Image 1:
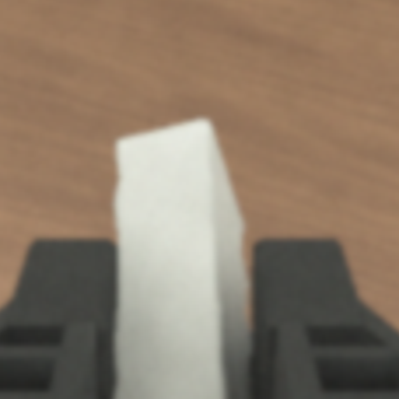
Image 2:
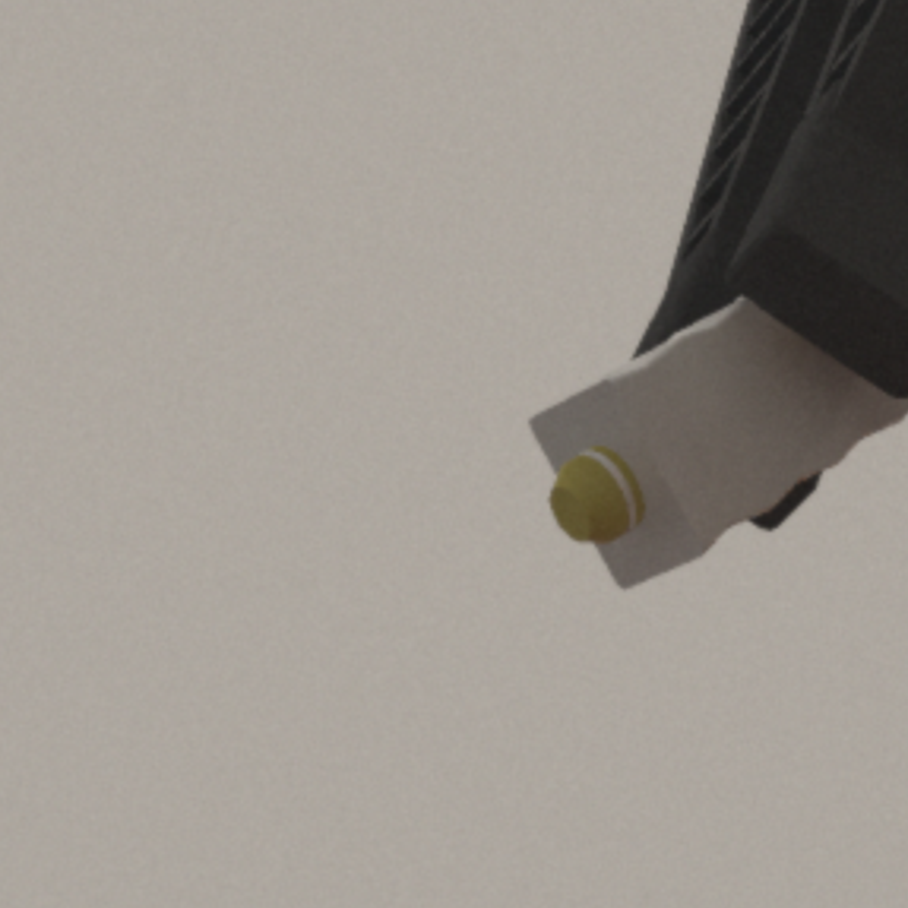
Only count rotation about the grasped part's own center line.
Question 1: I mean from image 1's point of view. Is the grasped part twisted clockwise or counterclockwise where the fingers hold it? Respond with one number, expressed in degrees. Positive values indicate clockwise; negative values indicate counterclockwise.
-15.7
